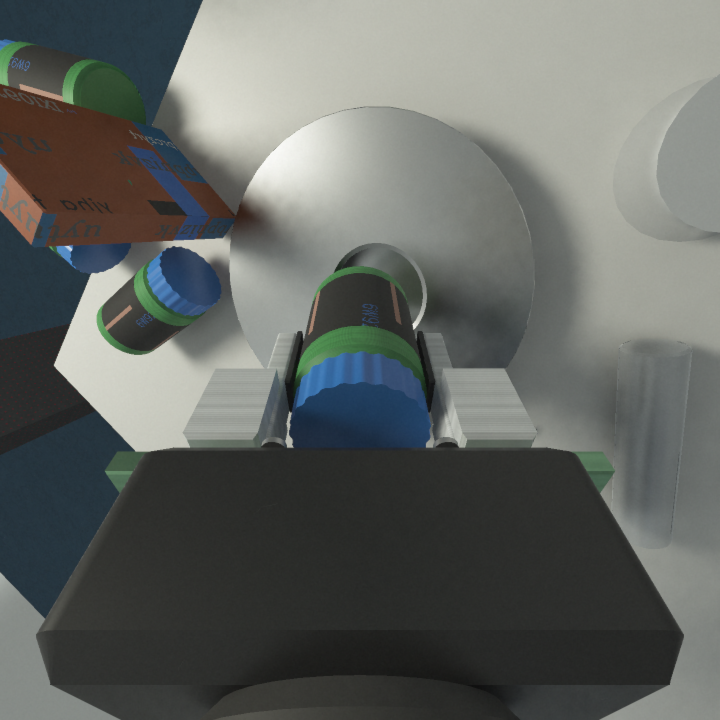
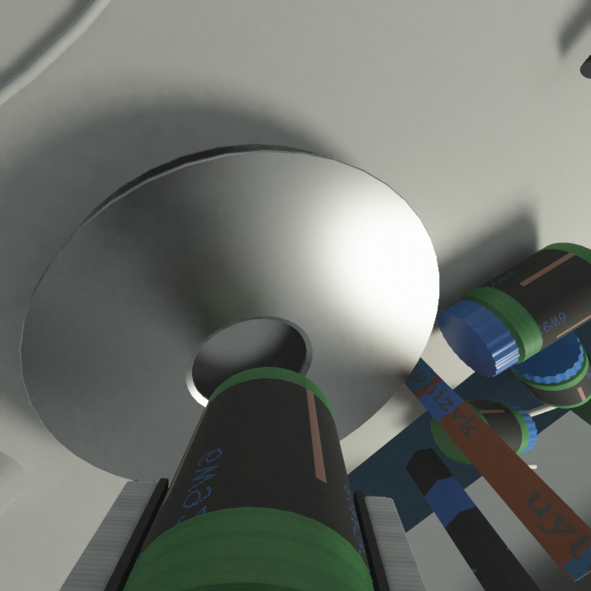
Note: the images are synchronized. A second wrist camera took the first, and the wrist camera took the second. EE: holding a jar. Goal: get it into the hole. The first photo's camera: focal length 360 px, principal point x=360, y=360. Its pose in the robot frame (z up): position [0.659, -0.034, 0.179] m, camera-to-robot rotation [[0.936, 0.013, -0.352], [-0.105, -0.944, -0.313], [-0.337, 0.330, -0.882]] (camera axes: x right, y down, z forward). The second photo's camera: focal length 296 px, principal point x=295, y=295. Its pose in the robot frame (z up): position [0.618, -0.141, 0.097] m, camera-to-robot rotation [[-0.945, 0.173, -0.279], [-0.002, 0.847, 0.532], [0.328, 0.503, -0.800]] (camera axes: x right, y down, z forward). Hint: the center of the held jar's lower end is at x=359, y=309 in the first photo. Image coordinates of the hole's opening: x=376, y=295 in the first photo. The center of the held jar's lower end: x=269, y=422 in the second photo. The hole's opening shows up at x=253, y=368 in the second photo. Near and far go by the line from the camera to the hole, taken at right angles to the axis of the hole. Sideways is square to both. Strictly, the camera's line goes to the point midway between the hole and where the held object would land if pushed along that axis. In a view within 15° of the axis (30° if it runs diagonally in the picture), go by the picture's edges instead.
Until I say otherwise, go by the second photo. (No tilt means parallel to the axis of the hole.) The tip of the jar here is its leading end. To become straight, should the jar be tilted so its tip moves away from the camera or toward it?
It should be tilted so its tip moves toward the camera.

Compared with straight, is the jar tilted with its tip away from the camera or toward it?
It's tilted with its tip away from the camera.

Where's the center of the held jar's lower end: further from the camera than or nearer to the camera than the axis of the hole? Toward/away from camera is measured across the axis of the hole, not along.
nearer

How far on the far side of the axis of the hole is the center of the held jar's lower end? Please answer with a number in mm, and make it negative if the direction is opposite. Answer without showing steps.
-1.4

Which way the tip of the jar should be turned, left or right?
It should be turned to the left.

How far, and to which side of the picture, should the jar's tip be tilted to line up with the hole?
14° to the left
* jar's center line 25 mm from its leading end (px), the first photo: x=359, y=343
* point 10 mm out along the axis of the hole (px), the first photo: x=369, y=299
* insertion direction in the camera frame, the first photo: [0.34, -0.33, 0.88]
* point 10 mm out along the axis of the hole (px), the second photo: x=259, y=389
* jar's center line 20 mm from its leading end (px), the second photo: x=263, y=476
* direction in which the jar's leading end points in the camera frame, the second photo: [-0.02, -0.24, 0.97]
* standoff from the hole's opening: 24.3 mm
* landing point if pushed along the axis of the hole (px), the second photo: x=252, y=366
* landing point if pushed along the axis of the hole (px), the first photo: x=377, y=298

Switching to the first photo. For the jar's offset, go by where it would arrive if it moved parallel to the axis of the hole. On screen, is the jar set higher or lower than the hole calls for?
lower

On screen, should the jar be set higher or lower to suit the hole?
higher
